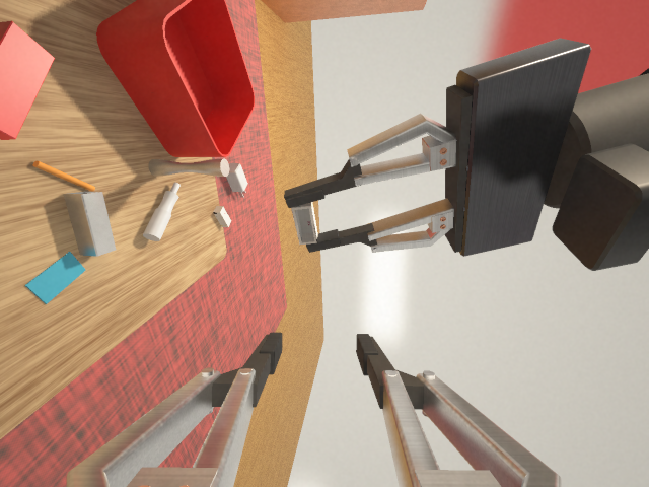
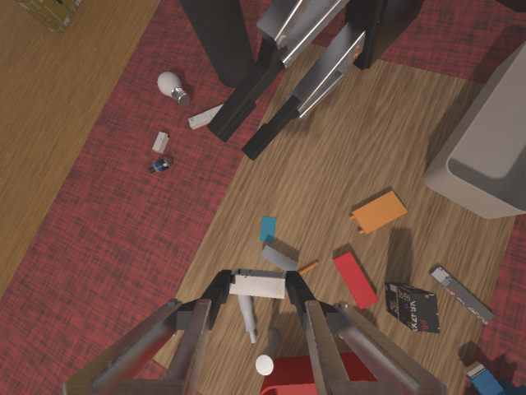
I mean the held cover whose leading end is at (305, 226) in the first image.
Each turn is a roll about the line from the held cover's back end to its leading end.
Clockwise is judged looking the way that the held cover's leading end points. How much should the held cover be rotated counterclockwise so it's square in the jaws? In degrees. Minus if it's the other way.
-10
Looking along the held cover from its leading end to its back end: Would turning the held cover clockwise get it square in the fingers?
No
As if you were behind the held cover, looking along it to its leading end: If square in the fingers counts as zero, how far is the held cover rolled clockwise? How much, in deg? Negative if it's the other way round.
-10
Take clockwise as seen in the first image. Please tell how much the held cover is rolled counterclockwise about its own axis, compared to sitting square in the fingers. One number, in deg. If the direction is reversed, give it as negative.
-10
